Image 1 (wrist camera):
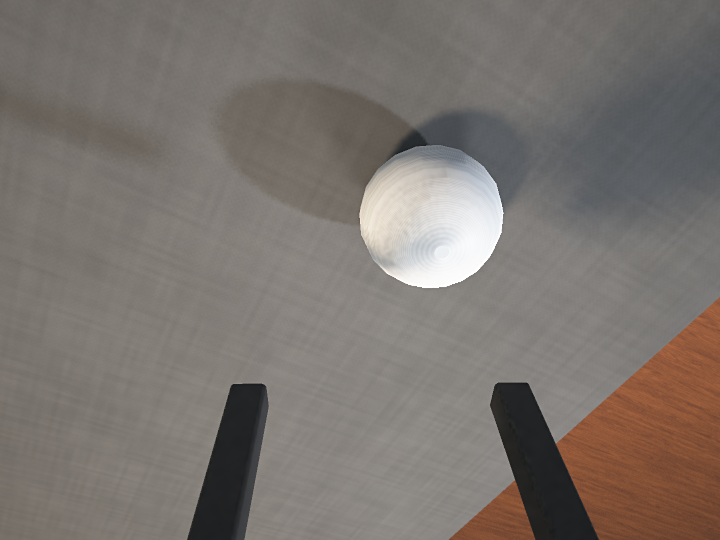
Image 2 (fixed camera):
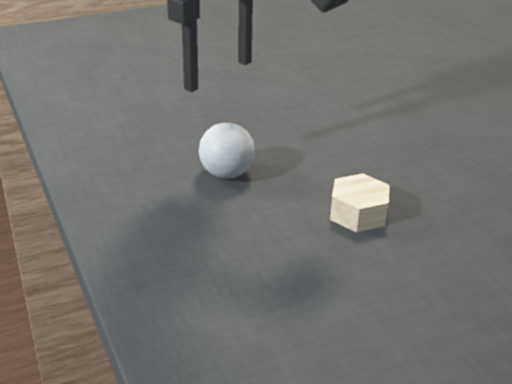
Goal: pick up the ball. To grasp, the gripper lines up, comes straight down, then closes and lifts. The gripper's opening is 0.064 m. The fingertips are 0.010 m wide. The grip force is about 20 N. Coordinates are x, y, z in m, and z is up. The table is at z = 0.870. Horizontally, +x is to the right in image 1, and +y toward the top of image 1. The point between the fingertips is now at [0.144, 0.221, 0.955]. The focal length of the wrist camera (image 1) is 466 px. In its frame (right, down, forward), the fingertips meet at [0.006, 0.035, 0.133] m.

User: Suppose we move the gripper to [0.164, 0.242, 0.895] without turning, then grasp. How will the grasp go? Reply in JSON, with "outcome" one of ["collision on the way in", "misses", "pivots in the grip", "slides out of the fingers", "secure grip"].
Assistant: {"outcome": "secure grip"}

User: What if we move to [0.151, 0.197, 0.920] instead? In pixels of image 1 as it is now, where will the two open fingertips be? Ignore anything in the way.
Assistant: [304, 368] and [474, 367]

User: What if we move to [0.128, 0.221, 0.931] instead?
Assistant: [229, 340] and [423, 339]

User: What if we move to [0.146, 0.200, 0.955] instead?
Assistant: [280, 442] and [486, 440]

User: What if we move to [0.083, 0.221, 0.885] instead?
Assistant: [141, 268] and [299, 269]
